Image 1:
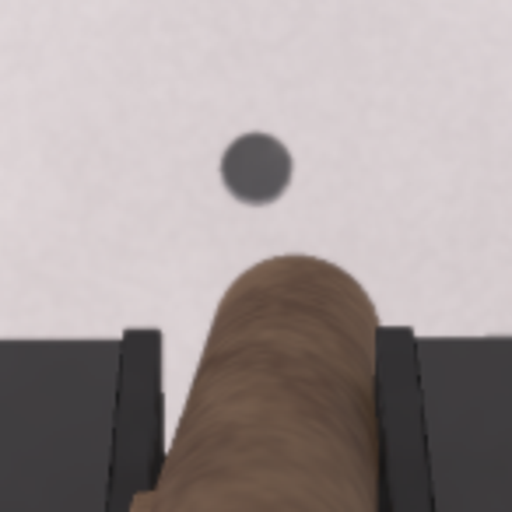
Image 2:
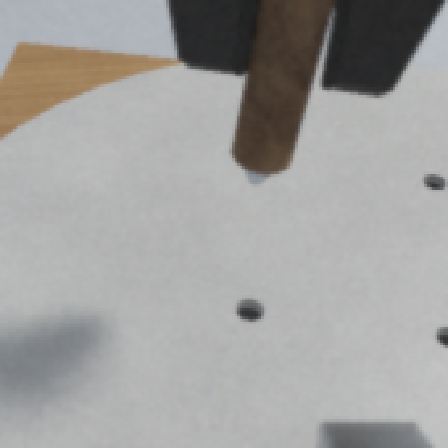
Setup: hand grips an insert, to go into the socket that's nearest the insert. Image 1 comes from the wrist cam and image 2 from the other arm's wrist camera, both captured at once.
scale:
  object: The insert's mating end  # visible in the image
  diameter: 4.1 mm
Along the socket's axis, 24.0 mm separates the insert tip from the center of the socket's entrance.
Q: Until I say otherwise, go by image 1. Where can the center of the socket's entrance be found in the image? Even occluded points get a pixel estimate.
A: (256,169)
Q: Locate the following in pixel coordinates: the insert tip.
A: (301,315)
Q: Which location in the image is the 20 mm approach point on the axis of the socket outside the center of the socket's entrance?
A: (255,241)
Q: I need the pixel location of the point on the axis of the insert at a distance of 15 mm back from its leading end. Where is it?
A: (284,405)
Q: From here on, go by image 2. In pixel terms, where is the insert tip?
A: (255,181)
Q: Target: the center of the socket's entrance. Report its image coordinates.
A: (249,310)
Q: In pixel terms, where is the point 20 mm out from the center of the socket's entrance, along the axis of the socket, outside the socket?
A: (265,218)
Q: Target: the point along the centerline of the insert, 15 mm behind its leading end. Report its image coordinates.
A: (276,92)
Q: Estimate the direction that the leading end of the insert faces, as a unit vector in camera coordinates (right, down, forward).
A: [-0.09, 0.66, 0.74]
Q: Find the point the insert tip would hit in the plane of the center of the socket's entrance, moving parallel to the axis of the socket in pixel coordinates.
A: (238,294)
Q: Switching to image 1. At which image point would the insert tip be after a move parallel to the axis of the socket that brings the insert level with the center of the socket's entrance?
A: (294,215)
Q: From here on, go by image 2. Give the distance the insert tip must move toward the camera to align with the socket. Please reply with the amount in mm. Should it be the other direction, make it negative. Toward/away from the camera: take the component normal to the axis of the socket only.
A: +3
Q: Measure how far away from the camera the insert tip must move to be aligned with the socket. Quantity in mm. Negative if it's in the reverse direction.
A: -3
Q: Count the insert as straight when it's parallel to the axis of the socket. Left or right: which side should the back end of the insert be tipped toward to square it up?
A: Left
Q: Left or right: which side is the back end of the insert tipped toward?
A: Right
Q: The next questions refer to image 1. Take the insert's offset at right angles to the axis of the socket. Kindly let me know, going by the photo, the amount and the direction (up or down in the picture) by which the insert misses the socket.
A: Down, 3 mm
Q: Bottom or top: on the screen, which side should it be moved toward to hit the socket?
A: top
